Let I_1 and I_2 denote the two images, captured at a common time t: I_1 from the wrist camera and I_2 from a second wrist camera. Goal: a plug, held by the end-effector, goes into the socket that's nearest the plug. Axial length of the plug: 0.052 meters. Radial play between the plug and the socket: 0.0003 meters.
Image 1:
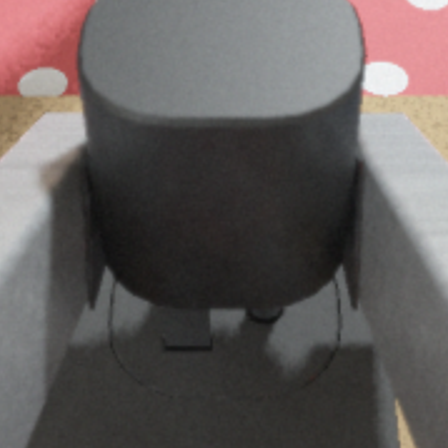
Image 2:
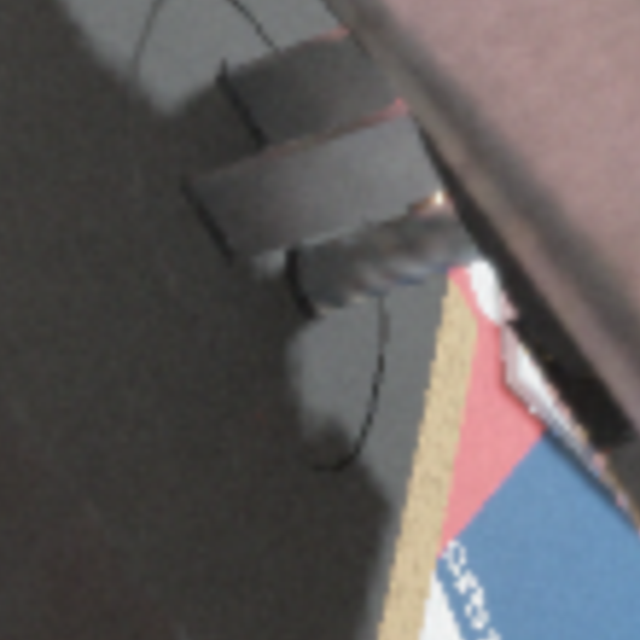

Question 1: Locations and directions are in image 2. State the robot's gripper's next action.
It's lined up and straight, so guide it straight in.
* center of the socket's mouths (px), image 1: (224, 307)
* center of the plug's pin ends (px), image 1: (224, 307)
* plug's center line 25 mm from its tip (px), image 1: (223, 194)
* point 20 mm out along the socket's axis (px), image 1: (223, 220)
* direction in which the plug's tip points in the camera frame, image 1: [0.00, 0.73, 0.68]
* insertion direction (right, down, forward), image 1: [0.00, 0.73, 0.68]
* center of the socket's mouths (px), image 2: (266, 220)
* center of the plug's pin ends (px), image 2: (268, 219)
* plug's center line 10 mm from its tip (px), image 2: (396, 175)
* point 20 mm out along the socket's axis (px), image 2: (527, 130)
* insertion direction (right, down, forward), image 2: [-0.74, 0.29, 0.60]
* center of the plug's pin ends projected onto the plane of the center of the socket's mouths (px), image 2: (266, 220)
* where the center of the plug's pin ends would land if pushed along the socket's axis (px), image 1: (224, 307)
